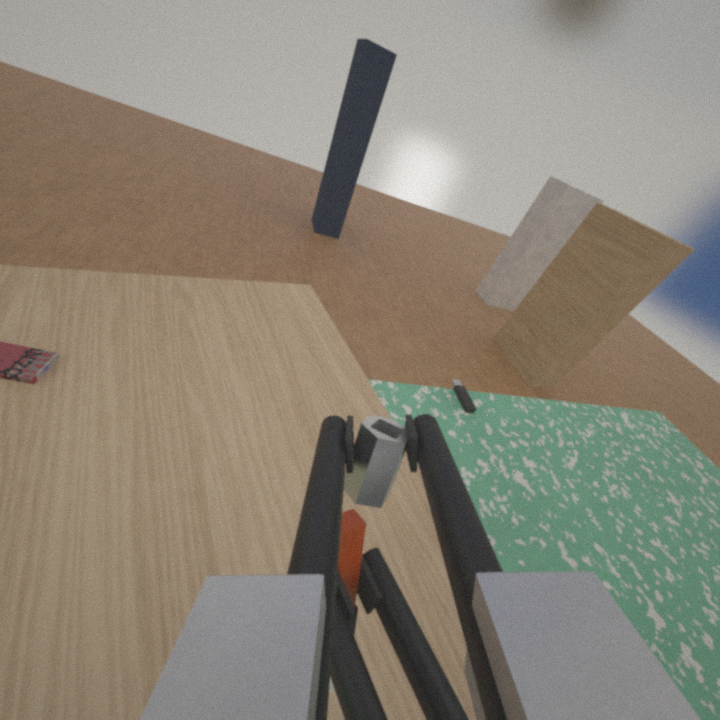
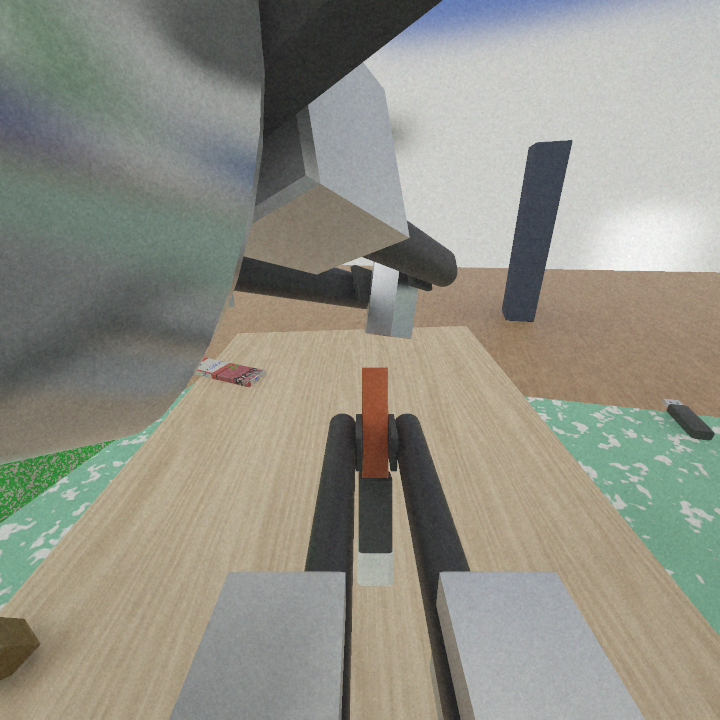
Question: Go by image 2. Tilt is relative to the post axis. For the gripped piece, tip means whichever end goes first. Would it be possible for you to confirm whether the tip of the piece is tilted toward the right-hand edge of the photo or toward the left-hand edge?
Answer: It is tilted toward the left-hand edge.
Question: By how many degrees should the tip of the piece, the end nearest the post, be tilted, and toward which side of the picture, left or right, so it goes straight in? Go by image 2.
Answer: 8° to the right
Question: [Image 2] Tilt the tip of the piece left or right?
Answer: Right
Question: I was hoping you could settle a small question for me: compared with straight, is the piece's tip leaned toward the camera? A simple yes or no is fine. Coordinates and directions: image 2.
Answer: No
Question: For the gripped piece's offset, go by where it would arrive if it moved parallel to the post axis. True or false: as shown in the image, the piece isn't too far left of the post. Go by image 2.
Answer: True
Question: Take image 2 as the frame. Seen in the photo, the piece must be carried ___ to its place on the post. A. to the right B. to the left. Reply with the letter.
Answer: B
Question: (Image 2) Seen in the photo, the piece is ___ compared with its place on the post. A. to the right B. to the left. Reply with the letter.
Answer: A
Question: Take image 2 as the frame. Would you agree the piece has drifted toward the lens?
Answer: Yes
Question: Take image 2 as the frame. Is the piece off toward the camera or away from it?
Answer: toward
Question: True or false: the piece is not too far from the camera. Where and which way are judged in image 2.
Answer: True
